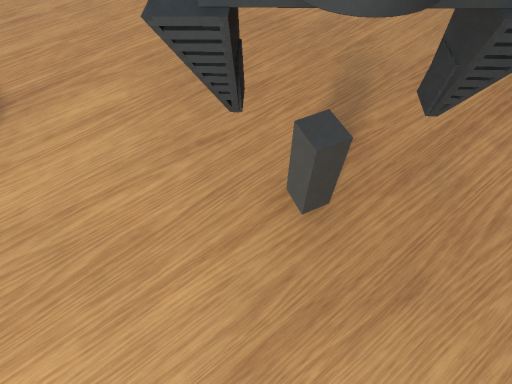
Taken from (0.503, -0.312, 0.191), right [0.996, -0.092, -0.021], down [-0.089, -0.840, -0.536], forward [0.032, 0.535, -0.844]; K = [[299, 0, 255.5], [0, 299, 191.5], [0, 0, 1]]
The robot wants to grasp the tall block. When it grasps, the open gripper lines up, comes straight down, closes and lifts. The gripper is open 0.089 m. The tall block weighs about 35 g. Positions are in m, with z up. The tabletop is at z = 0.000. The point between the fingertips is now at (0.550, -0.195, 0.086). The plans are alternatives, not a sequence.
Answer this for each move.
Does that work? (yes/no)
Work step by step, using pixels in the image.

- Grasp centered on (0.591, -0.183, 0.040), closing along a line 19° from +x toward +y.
Open fingertips: (316, 162) and (427, 119)
Their height above the table: 0.040 m
Way in: a finger hits the tall block at (331, 140).
Answer: no

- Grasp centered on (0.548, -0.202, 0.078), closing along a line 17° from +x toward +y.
Open fingertips: (247, 149) and (398, 99)
Their height above the table: 0.078 m
Way in: clear.
Between the pads: nothing. They close 0.008 m short of it.
Answer: no
